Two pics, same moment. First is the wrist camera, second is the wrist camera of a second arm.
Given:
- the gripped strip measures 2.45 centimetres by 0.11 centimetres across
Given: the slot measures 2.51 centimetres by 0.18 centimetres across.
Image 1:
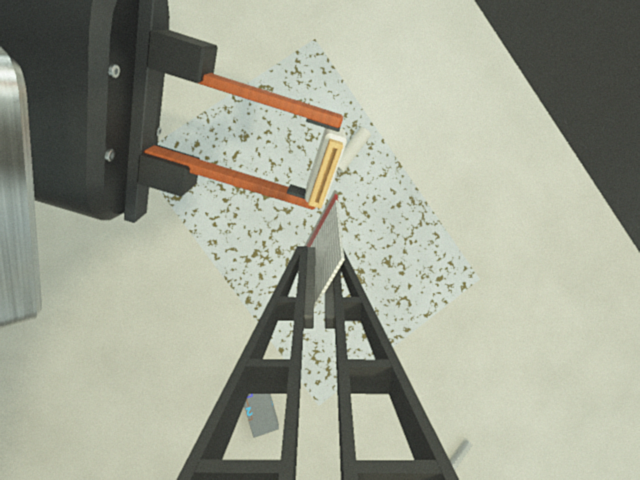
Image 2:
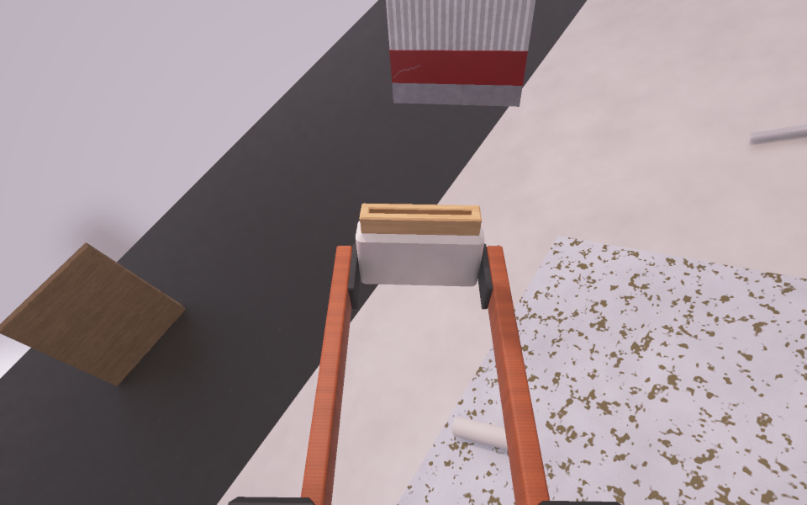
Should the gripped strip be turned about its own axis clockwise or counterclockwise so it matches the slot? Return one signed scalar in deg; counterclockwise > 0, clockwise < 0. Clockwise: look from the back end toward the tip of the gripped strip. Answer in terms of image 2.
8.8
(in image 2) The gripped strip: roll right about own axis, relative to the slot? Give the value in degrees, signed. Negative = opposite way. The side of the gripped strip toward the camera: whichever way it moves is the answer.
-8.8
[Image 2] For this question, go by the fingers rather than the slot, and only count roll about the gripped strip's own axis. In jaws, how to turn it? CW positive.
-26.1°
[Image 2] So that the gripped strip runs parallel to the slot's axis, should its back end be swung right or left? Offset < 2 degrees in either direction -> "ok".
Right
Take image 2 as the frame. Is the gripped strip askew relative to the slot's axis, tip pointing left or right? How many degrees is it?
Right, 2.9 degrees
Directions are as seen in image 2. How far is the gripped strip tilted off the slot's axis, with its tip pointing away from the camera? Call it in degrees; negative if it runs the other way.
0.9
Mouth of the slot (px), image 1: (325, 176)
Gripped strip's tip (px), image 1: (320, 218)
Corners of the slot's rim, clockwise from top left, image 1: (332, 147), (337, 149), (318, 203), (314, 202)
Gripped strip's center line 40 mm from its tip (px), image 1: (320, 278)
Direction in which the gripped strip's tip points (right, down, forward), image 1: [-0.01, -0.42, 0.91]
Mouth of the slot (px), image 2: (420, 211)
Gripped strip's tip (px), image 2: (455, 103)
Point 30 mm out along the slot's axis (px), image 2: (424, 89)
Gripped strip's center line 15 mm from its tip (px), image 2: (457, 18)
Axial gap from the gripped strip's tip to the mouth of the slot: 27.3 mm
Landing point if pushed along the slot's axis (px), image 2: (445, 212)
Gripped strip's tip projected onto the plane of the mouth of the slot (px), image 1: (320, 189)
